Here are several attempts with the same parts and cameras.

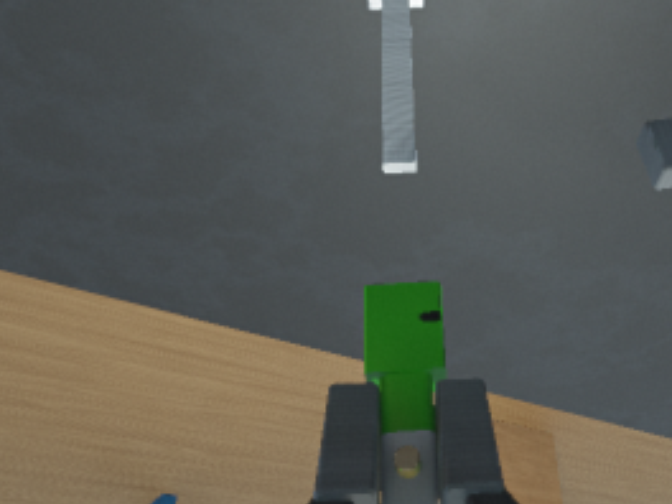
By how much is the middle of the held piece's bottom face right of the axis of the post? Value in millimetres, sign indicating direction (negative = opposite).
0.2
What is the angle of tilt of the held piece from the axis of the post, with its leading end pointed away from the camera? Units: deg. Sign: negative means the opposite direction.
-2
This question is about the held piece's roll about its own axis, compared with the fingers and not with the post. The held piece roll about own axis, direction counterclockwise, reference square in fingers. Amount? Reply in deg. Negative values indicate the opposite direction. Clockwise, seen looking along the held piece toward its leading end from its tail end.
3
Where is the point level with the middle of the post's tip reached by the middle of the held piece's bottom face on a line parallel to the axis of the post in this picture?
(400, 178)
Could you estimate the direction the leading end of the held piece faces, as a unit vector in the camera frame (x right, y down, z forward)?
[-0.08, -0.86, 0.50]

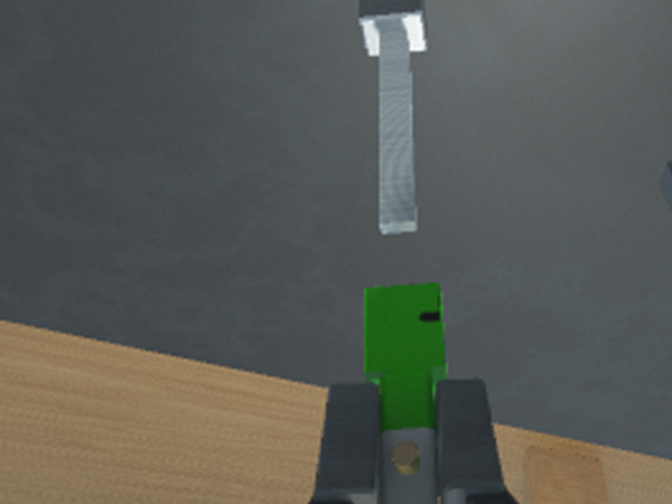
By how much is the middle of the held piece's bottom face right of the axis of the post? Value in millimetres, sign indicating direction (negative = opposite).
0.9
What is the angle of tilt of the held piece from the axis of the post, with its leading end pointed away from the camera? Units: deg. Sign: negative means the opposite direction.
-1
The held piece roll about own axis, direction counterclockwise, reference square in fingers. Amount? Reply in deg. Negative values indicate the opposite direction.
5
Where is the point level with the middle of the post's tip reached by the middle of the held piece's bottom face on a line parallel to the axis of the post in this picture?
(403, 254)
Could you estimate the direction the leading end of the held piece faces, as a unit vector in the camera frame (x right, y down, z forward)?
[-0.08, -0.84, 0.54]

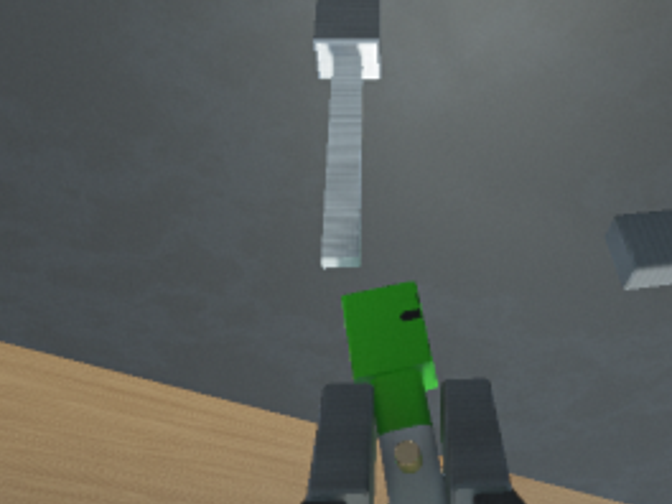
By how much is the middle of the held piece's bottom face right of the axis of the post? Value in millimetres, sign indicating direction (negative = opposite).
7.1
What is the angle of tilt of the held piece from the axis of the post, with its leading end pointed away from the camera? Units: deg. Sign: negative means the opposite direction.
-1
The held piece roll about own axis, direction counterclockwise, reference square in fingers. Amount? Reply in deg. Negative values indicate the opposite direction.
6
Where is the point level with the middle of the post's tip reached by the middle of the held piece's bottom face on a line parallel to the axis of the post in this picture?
(382, 289)
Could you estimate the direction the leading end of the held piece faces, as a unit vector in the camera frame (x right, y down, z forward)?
[-0.22, -0.81, 0.54]

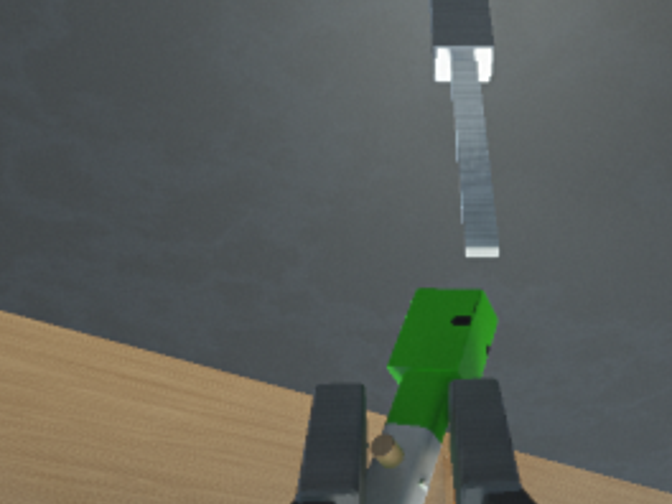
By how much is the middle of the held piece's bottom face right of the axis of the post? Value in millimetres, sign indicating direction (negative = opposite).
-5.2
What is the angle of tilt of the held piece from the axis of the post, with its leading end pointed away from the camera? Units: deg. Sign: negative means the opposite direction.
2
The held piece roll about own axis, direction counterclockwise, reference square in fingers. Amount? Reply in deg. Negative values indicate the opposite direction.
23
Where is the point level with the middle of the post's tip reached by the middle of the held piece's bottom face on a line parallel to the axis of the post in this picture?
(454, 254)
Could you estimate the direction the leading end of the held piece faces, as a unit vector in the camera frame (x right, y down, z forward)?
[0.26, -0.79, 0.56]

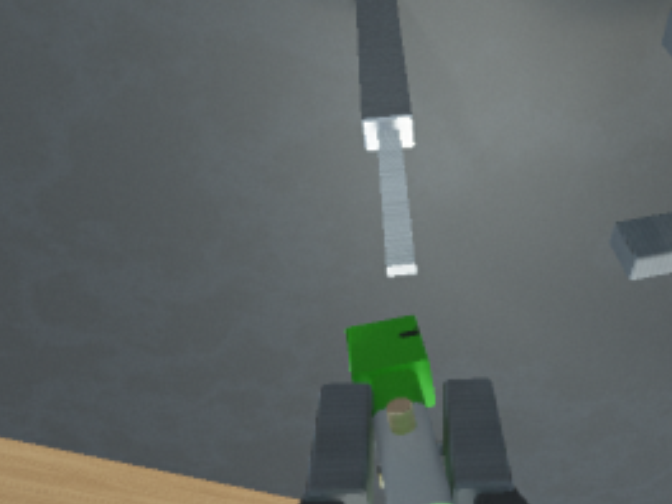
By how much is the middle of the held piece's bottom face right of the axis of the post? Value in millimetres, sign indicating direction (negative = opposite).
-4.5
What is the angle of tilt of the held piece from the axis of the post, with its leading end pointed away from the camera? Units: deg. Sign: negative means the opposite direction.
18
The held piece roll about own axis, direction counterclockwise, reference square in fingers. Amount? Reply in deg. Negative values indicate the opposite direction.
7
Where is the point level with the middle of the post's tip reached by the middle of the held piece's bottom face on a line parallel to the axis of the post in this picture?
(378, 253)
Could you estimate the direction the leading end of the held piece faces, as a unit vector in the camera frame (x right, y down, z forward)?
[-0.22, -0.44, 0.87]

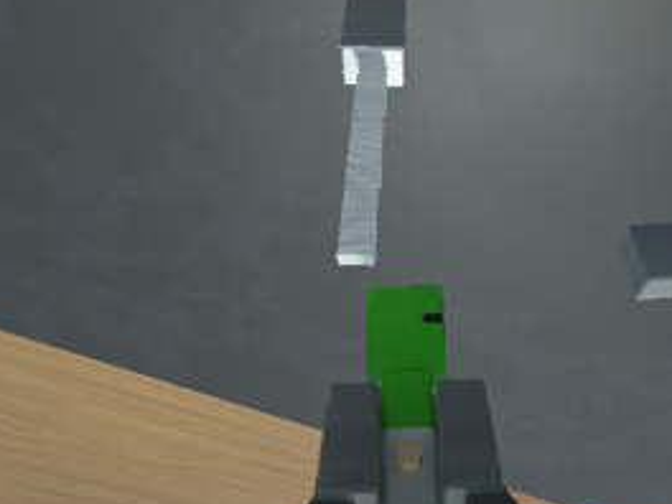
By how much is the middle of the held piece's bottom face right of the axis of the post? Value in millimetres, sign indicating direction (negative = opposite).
8.9
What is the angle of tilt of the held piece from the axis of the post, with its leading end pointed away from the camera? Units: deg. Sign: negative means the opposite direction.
-2
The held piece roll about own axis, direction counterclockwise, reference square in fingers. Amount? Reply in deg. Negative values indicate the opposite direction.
0
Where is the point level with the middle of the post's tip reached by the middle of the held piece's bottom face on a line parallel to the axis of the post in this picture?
(405, 285)
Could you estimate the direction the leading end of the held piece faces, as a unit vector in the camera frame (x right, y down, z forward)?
[-0.08, -0.82, 0.56]

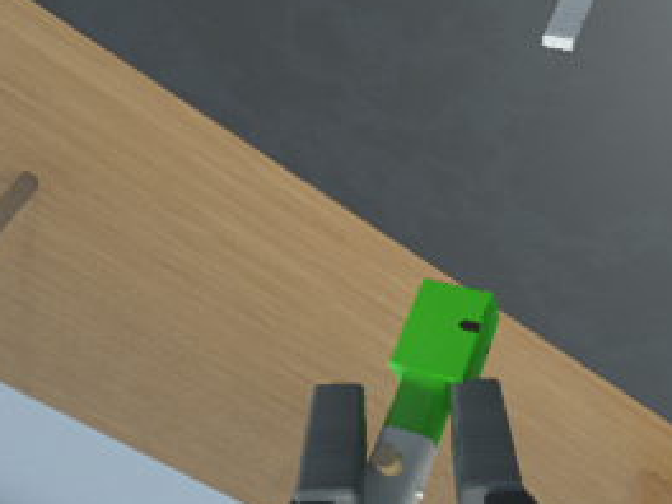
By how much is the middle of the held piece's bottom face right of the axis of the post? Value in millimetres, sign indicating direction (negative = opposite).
2.4
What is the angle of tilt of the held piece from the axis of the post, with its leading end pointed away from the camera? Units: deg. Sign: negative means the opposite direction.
-6
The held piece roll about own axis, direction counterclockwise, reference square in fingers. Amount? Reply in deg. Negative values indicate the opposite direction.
13
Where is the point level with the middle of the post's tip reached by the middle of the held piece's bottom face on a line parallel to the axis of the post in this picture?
(558, 69)
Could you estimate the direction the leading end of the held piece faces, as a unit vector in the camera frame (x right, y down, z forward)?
[0.31, -0.84, 0.44]

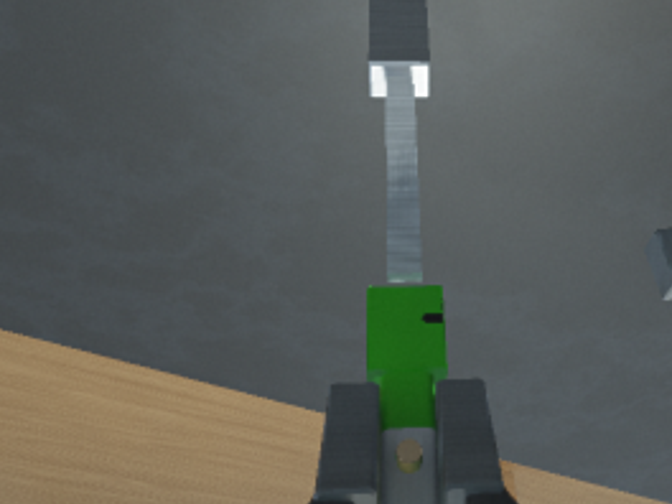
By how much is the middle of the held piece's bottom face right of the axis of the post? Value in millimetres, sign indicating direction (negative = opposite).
0.0
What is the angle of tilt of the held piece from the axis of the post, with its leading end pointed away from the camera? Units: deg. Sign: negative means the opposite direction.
0
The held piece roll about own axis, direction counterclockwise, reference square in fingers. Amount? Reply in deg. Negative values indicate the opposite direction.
0
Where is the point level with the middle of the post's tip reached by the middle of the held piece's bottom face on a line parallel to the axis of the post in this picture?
(404, 277)
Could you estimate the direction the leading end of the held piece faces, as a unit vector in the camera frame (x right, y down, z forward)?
[-0.08, -0.82, 0.56]
